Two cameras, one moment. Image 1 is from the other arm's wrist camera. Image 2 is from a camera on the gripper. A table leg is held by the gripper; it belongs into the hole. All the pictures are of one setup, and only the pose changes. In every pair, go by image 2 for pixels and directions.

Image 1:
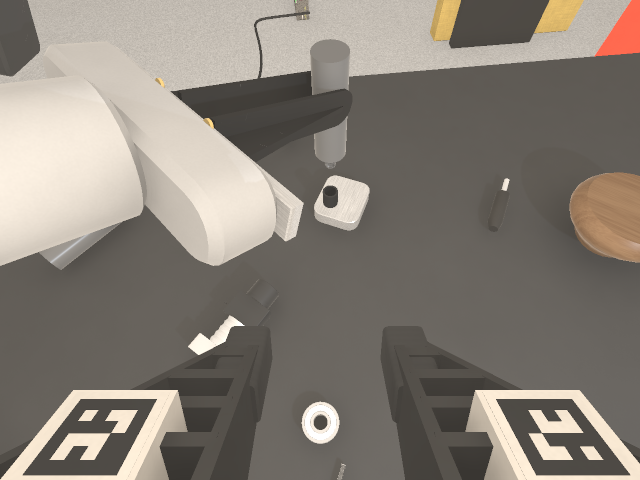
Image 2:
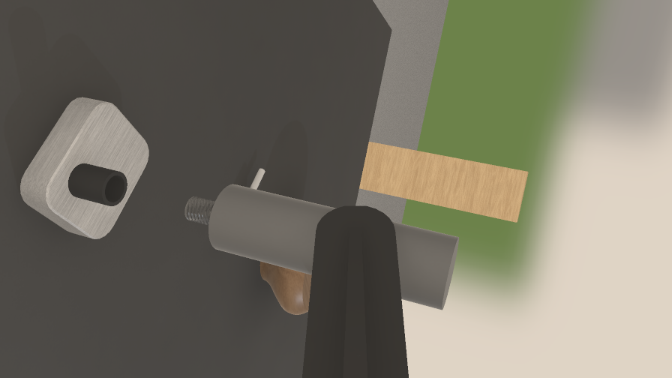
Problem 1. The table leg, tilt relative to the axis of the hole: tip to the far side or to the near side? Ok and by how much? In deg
0.0 degrees

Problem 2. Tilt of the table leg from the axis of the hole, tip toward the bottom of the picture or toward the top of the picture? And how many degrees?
0.0 degrees

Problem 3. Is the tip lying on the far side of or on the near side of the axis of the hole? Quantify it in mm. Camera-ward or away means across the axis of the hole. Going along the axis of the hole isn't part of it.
0.0 mm

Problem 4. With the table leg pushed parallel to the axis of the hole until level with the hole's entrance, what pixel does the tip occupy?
(115, 188)

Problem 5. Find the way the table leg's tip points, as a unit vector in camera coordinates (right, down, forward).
[-0.93, -0.21, 0.29]

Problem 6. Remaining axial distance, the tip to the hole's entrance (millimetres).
29.5 mm

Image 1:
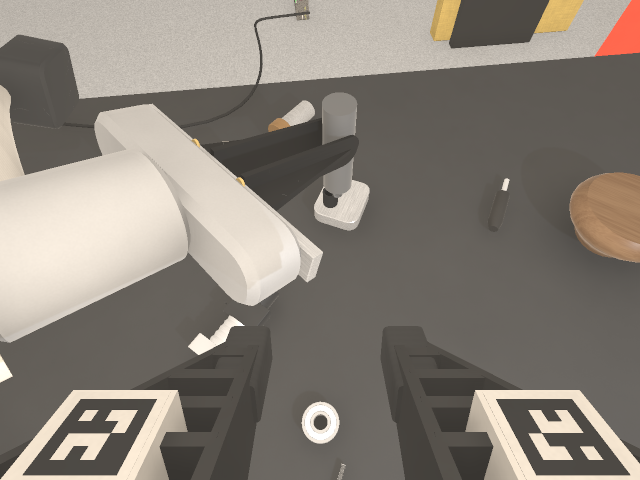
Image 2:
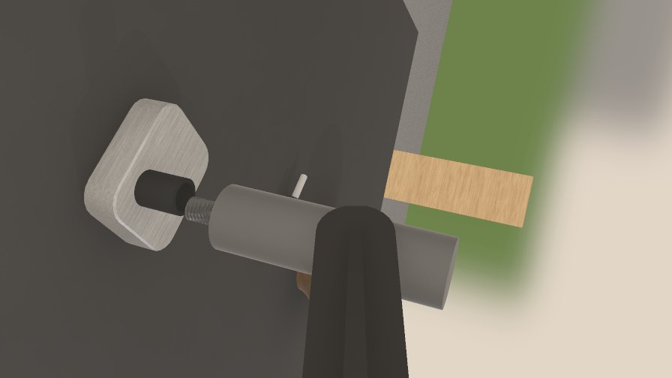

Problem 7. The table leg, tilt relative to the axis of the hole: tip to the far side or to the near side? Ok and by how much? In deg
0.0 degrees

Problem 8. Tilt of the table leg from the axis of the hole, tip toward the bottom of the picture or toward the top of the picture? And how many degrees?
0.0 degrees

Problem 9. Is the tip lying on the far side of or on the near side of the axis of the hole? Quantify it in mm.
far side, 5.4 mm

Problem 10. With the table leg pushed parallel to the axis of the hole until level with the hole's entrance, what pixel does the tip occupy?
(191, 208)

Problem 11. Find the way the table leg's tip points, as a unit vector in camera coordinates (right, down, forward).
[-0.93, -0.21, 0.29]

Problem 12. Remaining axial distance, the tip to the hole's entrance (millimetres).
0.2 mm

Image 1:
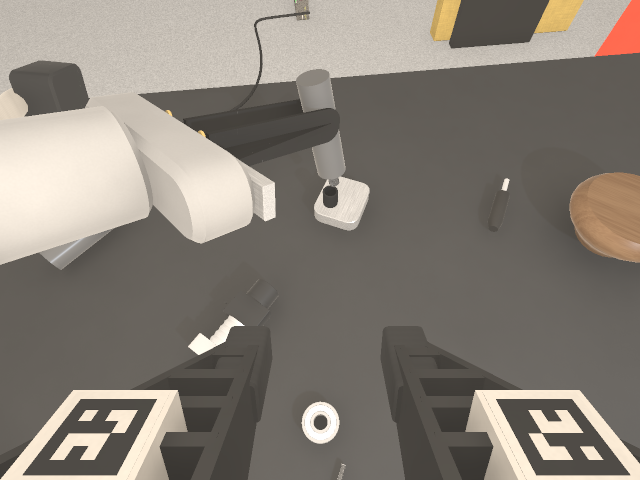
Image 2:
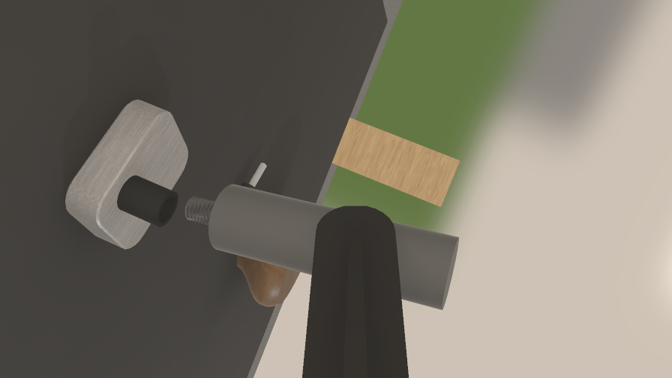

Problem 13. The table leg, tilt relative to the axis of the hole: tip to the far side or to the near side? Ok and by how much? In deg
far side, 10.5 degrees

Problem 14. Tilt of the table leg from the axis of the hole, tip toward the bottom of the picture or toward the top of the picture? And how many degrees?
down, 8.0 degrees

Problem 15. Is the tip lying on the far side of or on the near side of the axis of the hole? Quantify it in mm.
far side, 2.7 mm

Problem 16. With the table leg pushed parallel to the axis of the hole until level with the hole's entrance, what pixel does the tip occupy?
(175, 201)

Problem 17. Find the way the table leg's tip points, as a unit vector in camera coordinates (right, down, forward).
[-0.93, -0.21, 0.29]

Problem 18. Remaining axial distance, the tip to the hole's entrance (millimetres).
5.8 mm

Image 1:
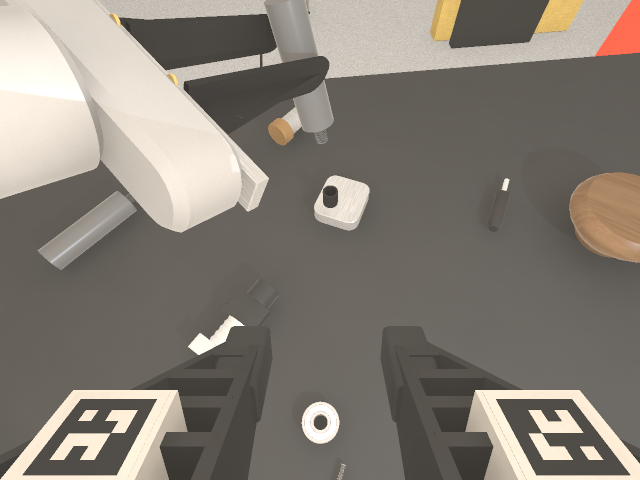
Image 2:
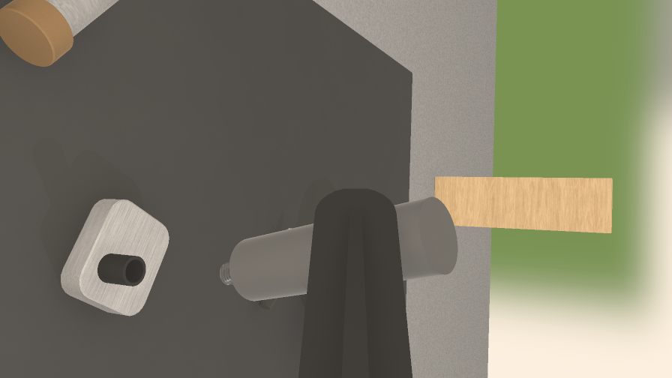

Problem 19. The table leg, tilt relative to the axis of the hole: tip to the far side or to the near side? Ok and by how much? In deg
far side, 13.6 degrees

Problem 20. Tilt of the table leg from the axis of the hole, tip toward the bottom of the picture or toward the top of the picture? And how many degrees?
down, 10.8 degrees

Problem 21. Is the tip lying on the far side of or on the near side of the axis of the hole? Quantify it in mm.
near side, 5.4 mm

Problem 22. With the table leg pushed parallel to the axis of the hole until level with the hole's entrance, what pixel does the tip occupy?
(125, 262)

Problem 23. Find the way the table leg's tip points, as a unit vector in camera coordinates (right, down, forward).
[-0.78, 0.21, 0.59]

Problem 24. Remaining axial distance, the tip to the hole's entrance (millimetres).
48.7 mm
